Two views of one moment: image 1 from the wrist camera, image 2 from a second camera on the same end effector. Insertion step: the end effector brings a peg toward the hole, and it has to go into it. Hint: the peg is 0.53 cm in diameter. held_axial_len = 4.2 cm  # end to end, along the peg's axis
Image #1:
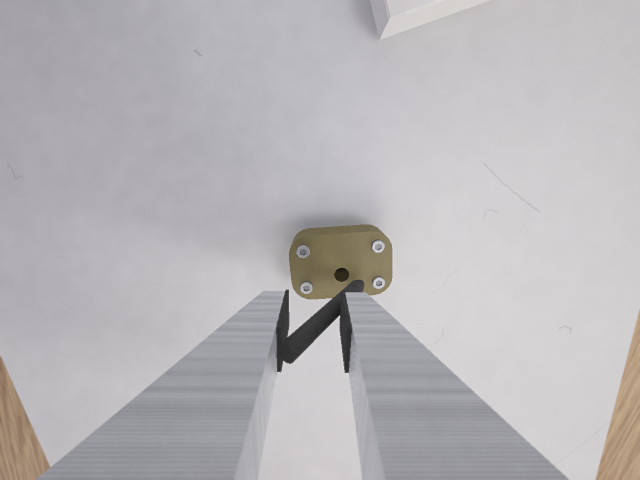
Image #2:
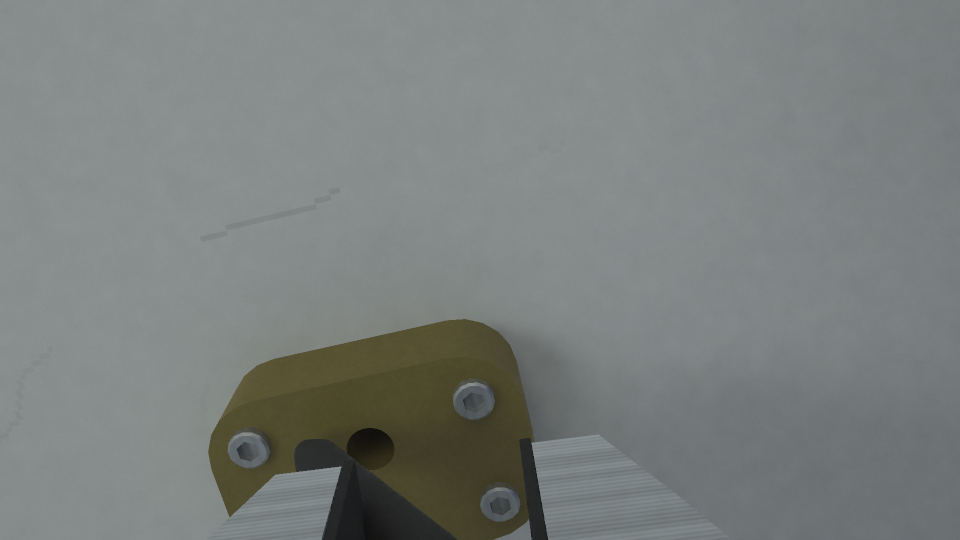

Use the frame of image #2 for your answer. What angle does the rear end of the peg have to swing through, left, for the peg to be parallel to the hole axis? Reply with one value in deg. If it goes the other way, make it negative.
+29
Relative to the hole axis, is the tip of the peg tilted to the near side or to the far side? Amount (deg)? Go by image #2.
16 degrees to the far side
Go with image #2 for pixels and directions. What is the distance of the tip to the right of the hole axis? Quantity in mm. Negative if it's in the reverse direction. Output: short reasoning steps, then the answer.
Tip at [306, 452], hole at [370, 449]
Gap along the axis ≈ 2.6 mm
Pushed straight in, it lands at [310, 440]
Its miss has a component of 60.5 px left
Scale that way ≈ 8.51 px/mm
Offset = 60.5 / 8.51 = 7.1 mm
Answer: -7.1
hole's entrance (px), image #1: [341, 274]
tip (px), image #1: [360, 283]
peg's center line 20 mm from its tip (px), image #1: [333, 309]
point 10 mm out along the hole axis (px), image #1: [344, 286]
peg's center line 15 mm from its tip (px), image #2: [364, 501]
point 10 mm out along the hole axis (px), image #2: [361, 497]
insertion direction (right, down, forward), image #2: [-0.03, -0.31, 0.95]
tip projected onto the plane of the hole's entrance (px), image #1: [359, 280]
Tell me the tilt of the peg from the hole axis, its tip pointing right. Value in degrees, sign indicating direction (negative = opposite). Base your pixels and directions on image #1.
+32
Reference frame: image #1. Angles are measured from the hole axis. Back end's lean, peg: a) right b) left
b
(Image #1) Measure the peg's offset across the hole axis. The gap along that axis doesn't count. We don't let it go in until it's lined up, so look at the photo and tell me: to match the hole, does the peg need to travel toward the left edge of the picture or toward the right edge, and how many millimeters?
Toward the left edge, 5.8 mm
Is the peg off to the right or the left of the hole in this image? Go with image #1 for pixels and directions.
The right
